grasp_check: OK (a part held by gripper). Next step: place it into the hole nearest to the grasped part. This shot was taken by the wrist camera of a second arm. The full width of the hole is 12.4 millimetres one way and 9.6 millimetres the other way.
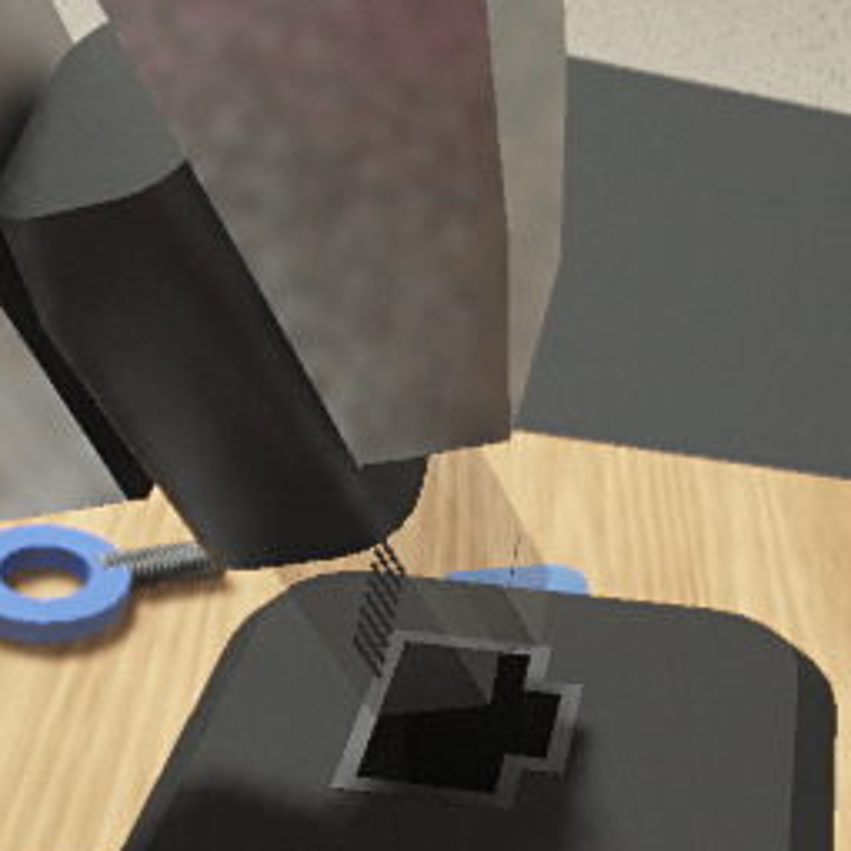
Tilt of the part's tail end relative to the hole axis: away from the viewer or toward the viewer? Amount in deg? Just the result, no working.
toward, 15 degrees
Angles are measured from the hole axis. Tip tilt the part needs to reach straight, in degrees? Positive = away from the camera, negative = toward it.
-15°
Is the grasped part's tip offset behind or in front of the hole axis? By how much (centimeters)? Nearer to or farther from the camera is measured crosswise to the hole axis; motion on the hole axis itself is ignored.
behind, 0.2 cm
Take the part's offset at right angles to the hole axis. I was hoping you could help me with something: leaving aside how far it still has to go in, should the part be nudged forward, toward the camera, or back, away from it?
forward
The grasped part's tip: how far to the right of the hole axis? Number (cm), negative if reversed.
0.0
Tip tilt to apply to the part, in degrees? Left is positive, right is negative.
+22°
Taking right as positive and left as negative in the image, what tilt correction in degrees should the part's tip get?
-22°
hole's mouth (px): (447, 713)
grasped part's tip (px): (451, 623)
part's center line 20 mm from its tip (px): (293, 370)
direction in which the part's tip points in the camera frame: [0.37, 0.70, 0.61]
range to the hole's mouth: 10.8 cm
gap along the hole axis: 0.5 cm
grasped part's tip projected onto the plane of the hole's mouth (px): (450, 696)
